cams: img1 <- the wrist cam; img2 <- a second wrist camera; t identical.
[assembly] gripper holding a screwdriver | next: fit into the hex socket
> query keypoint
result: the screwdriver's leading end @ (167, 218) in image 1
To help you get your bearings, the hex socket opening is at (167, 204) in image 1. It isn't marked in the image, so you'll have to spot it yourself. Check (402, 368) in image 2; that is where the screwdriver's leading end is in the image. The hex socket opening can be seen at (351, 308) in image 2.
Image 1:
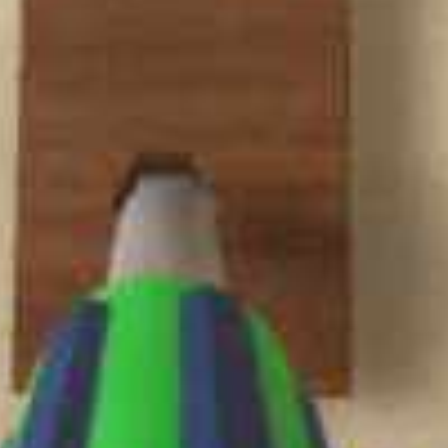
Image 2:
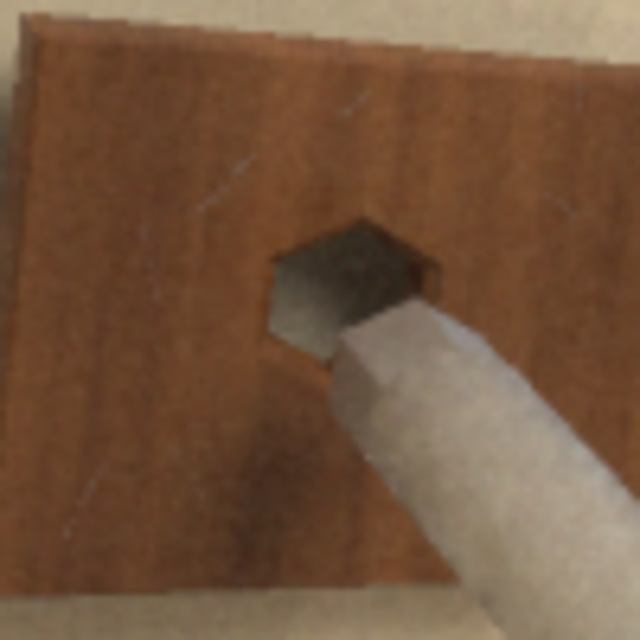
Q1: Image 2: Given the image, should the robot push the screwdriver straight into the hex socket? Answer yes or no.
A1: Yes. It's lined up and straight, so push it straight in.
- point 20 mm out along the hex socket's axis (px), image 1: (167, 230)
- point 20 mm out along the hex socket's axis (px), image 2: (449, 422)
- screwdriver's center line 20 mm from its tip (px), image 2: (508, 493)
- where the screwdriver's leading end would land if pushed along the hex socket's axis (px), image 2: (350, 308)
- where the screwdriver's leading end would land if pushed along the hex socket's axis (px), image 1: (167, 204)
